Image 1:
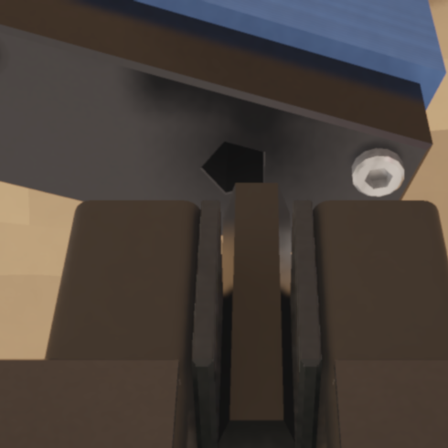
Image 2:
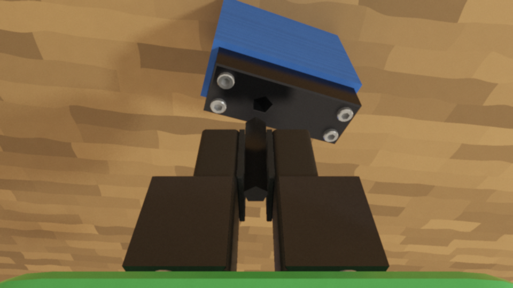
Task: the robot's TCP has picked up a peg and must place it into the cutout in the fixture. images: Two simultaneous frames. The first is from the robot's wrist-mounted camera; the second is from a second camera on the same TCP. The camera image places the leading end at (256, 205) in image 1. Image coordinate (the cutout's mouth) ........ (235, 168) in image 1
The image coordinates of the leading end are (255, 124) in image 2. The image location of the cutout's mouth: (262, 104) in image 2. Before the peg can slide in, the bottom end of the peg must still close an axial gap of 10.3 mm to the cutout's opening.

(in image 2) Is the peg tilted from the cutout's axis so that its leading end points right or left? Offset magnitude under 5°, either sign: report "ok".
ok
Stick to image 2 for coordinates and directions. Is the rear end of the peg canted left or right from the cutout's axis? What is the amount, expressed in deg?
0°
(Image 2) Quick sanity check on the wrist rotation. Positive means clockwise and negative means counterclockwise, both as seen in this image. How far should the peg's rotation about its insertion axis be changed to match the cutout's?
18°
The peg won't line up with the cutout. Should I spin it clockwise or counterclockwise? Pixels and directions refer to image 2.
Spin it 18° clockwise.
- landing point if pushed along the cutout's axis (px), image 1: (256, 153)
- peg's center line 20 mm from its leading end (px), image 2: (255, 160)
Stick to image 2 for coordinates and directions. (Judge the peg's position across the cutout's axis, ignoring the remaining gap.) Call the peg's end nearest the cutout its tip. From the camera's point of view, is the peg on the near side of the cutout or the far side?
The far side.
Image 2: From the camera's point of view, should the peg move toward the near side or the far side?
Toward the near side.
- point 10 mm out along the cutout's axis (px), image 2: (262, 119)
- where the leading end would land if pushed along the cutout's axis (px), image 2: (255, 109)
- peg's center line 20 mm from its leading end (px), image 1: (256, 327)
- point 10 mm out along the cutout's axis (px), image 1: (234, 219)
